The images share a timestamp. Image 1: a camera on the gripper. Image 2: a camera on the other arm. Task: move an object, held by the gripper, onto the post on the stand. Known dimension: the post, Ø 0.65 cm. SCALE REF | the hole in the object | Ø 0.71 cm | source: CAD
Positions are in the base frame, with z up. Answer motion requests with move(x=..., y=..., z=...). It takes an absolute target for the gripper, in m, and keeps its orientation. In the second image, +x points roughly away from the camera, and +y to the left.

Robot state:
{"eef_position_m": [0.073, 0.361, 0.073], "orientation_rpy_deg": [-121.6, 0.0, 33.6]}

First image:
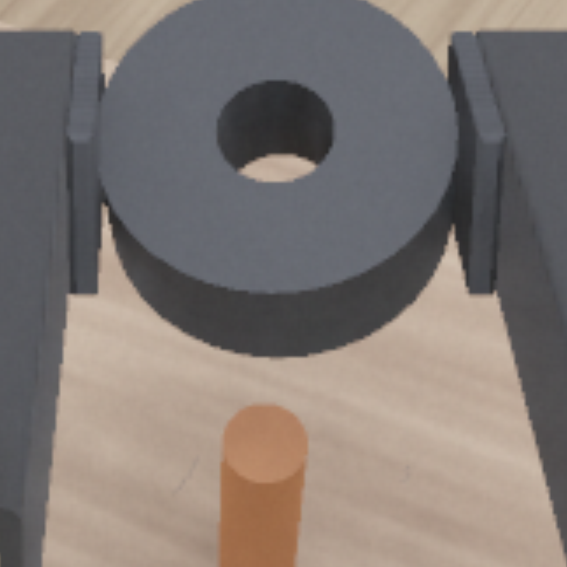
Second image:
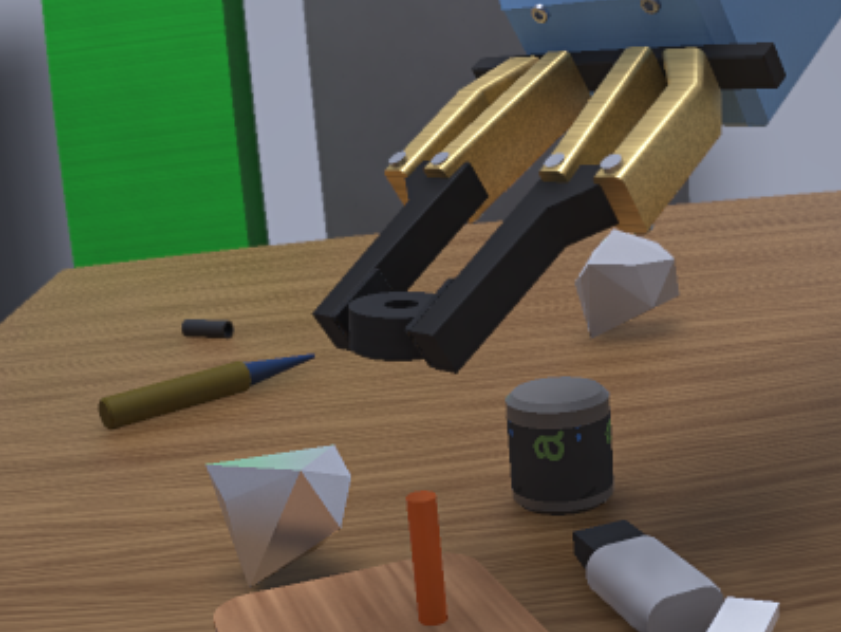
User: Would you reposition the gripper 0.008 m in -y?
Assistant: move(x=0.073, y=0.353, z=0.073)
